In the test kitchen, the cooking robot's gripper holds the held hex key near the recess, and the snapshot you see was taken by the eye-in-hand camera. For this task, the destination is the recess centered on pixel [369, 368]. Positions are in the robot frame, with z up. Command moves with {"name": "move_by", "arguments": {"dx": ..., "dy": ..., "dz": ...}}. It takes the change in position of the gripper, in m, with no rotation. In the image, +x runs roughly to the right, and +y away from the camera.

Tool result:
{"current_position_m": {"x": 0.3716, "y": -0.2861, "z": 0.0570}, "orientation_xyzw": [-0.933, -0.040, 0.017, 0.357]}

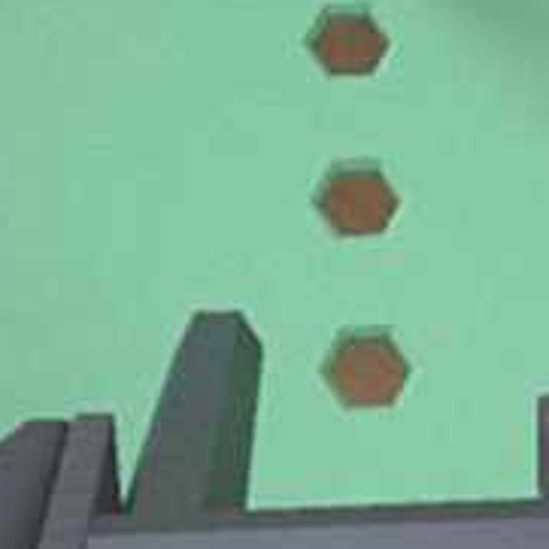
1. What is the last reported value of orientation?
[-0.933, -0.040, 0.017, 0.357]
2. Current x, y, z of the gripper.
{"x": 0.3716, "y": -0.2861, "z": 0.0570}
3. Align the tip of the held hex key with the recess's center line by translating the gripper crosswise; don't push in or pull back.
{"name": "move_by", "arguments": {"dx": 0.0098, "dy": 0.0042, "dz": 0.0000}}
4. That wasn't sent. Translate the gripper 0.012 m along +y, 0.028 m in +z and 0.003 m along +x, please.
{"name": "move_by", "arguments": {"dx": 0.0030, "dy": 0.0120, "dz": 0.0280}}
